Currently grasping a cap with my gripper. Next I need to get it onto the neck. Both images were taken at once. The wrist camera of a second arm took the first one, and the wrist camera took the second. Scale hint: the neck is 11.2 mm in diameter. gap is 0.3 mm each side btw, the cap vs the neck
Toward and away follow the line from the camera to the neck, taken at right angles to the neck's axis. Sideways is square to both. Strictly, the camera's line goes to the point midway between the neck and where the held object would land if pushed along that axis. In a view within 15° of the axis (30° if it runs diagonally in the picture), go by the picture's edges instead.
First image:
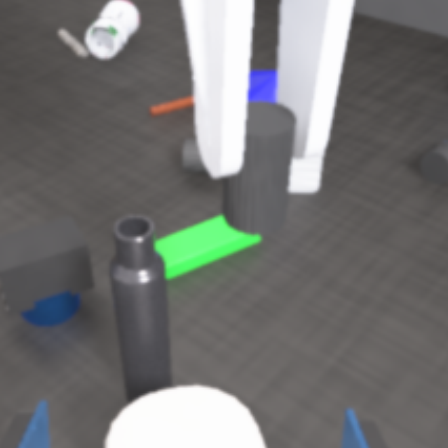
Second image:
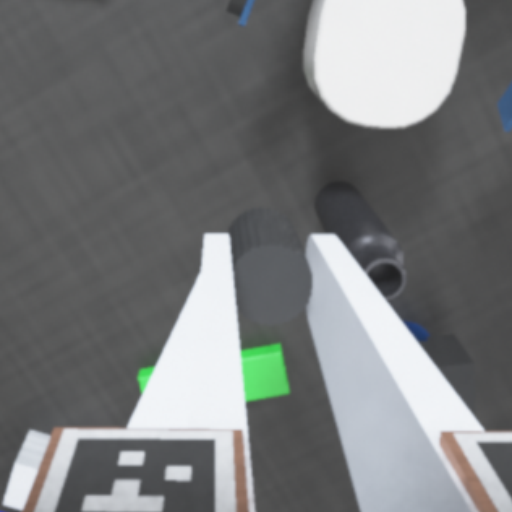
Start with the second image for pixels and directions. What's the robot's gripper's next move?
Move the cap 24 mm right and 22 mm away from the camera. Then guide it straight on.

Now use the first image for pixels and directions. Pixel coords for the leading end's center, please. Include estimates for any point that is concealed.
[254, 215]

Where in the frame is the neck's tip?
[133, 227]

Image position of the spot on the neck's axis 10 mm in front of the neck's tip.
[131, 197]

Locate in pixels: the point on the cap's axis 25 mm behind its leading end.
[259, 134]

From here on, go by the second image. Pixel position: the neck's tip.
[384, 280]

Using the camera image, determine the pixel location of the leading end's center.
[261, 242]

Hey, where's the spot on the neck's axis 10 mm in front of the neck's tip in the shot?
[393, 295]

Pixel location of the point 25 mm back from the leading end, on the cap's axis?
[269, 277]

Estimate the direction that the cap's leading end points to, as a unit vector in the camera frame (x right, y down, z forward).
[0.01, -0.28, 0.96]

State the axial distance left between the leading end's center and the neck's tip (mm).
4 mm

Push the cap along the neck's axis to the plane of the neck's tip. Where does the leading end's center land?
[260, 237]

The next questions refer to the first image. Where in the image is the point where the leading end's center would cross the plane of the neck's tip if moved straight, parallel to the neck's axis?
[253, 226]

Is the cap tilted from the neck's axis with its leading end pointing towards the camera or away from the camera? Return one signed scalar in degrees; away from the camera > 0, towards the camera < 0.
1
